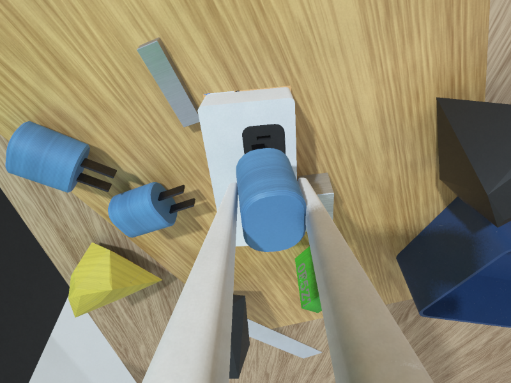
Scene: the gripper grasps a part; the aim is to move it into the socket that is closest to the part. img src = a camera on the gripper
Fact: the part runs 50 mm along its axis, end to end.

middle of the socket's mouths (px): (264, 149)
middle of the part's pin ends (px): (258, 156)
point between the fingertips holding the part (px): (267, 183)
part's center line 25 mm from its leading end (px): (265, 185)
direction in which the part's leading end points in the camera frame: [-0.11, -0.60, 0.79]
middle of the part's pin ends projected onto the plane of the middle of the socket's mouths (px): (258, 155)
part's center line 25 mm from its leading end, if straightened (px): (259, 180)
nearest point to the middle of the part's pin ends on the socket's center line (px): (264, 150)

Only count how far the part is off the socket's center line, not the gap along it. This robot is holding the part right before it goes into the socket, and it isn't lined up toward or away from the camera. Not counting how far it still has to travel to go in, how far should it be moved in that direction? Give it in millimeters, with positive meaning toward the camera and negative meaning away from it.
+3 mm

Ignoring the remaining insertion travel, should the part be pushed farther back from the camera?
No.

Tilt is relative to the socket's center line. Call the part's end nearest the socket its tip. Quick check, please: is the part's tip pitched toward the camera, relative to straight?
Yes

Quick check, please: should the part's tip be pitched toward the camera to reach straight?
No

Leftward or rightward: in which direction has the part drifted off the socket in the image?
Leftward

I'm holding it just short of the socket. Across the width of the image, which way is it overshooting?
To the left.

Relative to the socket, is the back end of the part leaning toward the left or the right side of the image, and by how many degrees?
Toward the right side, 6 degrees

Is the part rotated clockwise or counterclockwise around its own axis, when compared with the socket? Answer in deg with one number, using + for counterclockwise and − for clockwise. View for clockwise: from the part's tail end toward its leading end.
-1

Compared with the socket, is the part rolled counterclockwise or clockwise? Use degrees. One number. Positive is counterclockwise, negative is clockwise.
-1

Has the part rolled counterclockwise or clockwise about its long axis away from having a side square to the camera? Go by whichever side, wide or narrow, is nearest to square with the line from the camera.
clockwise
